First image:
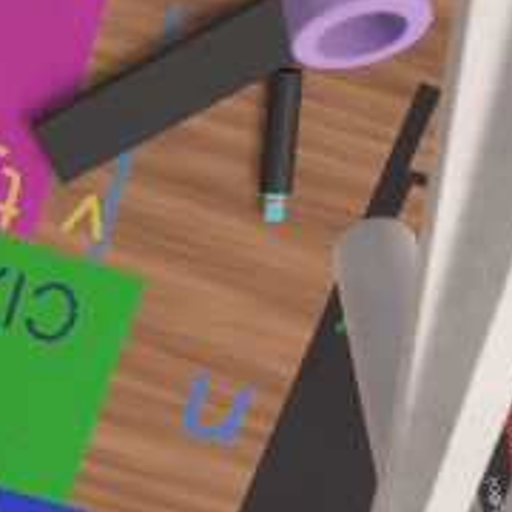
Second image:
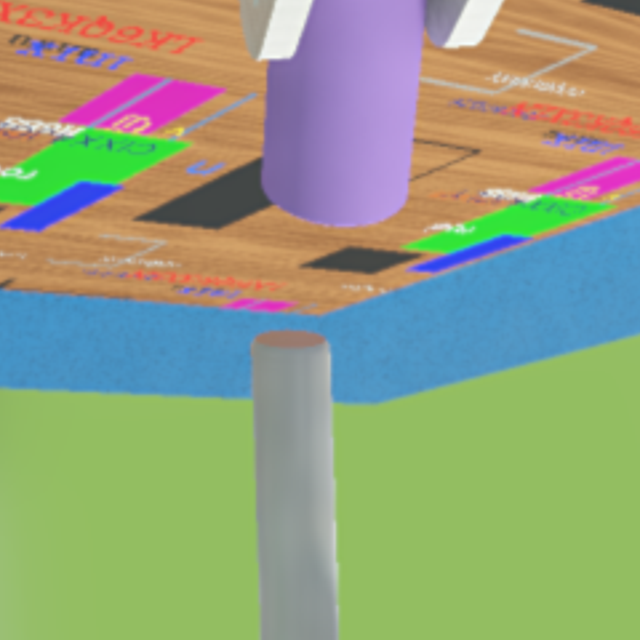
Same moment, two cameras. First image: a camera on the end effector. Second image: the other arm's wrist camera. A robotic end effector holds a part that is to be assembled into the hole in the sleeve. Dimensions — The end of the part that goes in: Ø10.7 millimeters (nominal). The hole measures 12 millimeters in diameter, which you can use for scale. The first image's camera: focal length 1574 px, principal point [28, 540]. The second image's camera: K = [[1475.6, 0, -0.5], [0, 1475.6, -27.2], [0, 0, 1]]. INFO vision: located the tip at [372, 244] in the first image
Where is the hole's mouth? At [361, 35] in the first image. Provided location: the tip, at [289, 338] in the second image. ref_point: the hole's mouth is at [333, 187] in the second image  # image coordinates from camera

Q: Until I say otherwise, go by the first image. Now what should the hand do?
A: Swing the part's back end 24° away from the viewer, pivoting on its tip. Shift the part 4 mm to the right and 4 mm toward the viewer. Then push it straight in.
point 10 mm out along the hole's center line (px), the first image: [375, 106]
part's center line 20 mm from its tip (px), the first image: [399, 362]
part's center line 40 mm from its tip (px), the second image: [299, 626]
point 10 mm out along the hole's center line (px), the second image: [328, 252]
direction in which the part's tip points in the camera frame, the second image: [-0.03, -1.00, -0.01]
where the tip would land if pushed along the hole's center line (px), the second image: [300, 173]
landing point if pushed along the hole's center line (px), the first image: [336, 54]
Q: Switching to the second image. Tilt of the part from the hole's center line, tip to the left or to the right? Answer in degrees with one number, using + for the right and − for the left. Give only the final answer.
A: -6
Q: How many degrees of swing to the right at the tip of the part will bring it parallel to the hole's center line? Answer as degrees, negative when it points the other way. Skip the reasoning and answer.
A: 6
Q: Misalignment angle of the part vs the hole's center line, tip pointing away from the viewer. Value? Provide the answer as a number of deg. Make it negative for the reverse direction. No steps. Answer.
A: 23
